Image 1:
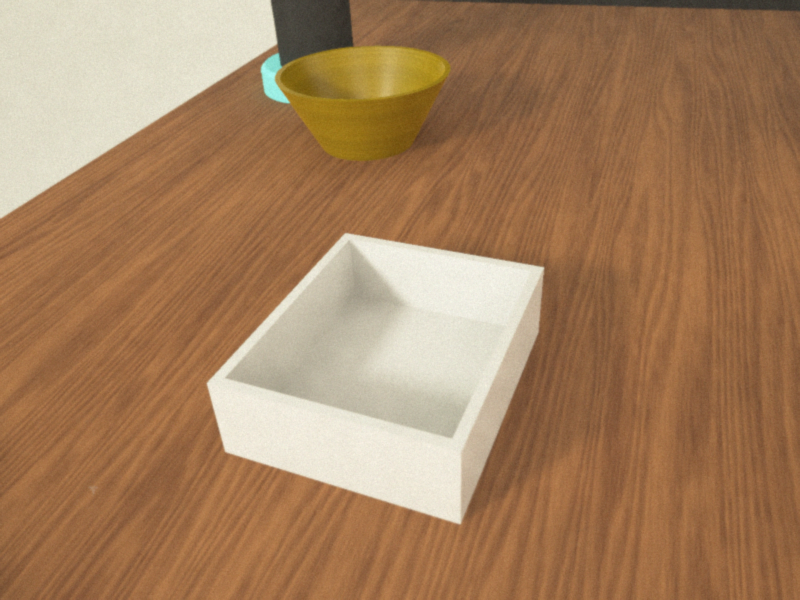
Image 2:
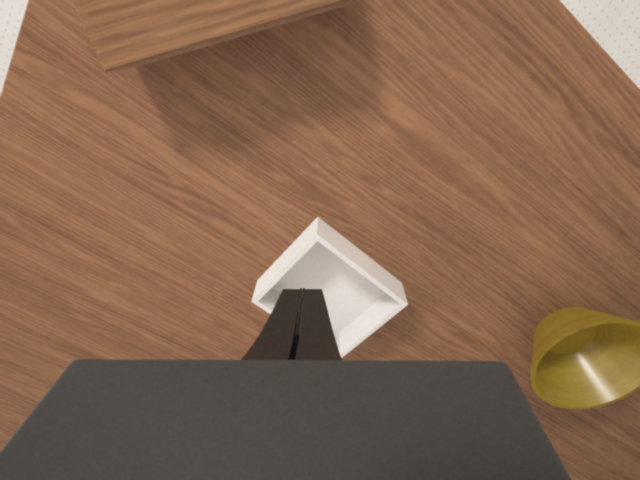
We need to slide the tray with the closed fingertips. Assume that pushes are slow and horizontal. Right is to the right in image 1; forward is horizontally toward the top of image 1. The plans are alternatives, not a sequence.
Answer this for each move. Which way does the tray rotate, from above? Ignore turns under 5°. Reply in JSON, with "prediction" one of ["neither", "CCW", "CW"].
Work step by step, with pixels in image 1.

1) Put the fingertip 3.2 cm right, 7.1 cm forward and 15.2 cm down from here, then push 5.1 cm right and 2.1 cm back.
Center of mass: (394, 364)
Path: (238, 319) to (363, 348)
The line of the push goes through the center of mass.
That leaves almost no lever to turn it.
Answer: {"prediction": "neither"}

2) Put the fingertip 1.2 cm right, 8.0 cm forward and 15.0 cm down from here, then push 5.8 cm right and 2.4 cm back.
Center of mass: (394, 364)
Path: (193, 305) to (327, 335)
Looking along the push, its line passes 0.1 cm left of the center of mass.
That leaves almost no lever to turn it.
Answer: {"prediction": "neither"}

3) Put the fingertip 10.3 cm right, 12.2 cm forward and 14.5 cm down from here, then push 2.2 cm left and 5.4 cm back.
Center of mass: (394, 364)
Path: (409, 236) to (354, 307)
Looking along the push, its line passes 2.3 cm right of the center of mass.
Pushing on the right turns it counterclockwise.
Answer: {"prediction": "CCW"}

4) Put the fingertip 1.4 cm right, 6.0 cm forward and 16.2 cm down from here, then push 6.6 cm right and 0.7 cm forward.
Center of mass: (394, 364)
Path: (191, 358) to (357, 341)
Looking along the push, its line passes 2.3 cm left of the center of mass.
Pushing on the left turns it clockwise.
Answer: {"prediction": "CW"}

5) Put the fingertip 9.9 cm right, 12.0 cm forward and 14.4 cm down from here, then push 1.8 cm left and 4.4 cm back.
Center of mass: (394, 364)
Path: (401, 236) to (355, 294)
Looking along the push, its line passes 2.6 cm right of the center of mass.
Pushing on the right turns it counterclockwise.
Answer: {"prediction": "CCW"}

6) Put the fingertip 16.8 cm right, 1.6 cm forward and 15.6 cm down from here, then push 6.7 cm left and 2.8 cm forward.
Center of mass: (394, 364)
Path: (606, 413) to (408, 366)
Looking along the push, its line passes 0.1 cm right of the center of mass.
That leaves almost no lever to turn it.
Answer: {"prediction": "neither"}

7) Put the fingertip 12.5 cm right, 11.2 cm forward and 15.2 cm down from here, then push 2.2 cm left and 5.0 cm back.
Center of mass: (394, 364)
Path: (461, 258) to (413, 327)
The line of the push goes through the center of mass.
That leaves almost no lever to turn it.
Answer: {"prediction": "neither"}

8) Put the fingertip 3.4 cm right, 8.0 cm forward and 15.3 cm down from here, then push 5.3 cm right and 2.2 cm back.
Center of mass: (394, 364)
Path: (247, 308) to (371, 336)
Looking along the push, its line passes 1.0 cm left of the center of mass.
Pushing on the left turns it clockwise.
Answer: {"prediction": "CW"}
